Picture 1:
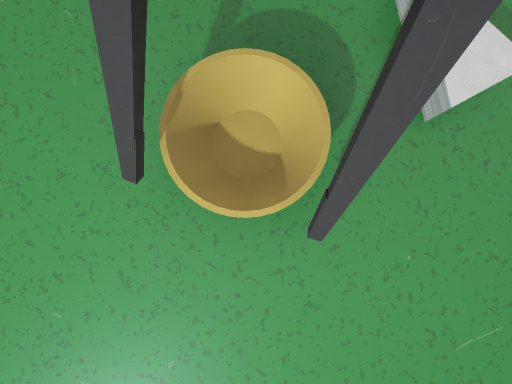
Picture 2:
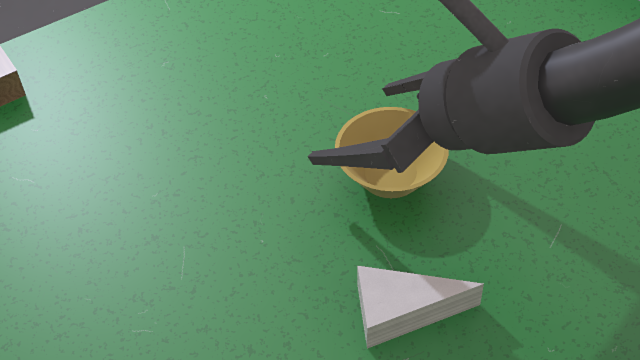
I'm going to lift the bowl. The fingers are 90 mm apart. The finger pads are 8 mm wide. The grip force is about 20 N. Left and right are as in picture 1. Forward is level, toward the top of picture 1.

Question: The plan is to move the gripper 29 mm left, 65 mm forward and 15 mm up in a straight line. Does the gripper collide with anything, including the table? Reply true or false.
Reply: false
